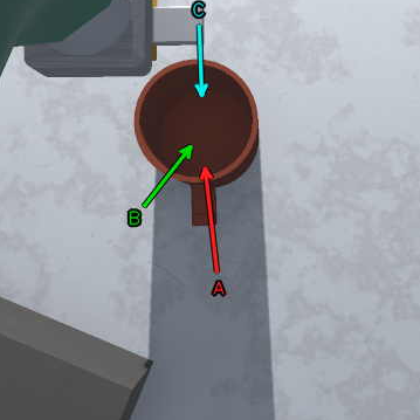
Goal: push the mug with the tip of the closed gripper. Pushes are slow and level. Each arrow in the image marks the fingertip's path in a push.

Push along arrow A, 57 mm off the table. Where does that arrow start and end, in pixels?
From [216, 271] to [205, 168]

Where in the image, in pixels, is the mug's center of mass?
[203, 139]

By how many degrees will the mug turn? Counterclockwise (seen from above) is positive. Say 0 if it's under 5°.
0
